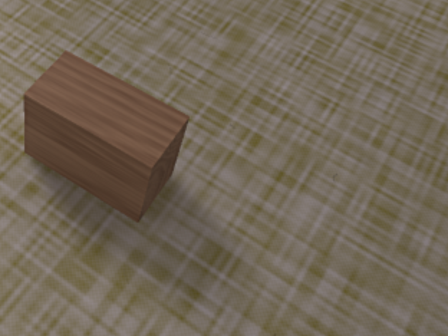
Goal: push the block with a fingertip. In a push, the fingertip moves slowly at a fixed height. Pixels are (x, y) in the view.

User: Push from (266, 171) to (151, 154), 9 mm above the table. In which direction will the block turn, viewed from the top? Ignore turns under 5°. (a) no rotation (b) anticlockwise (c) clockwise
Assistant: a
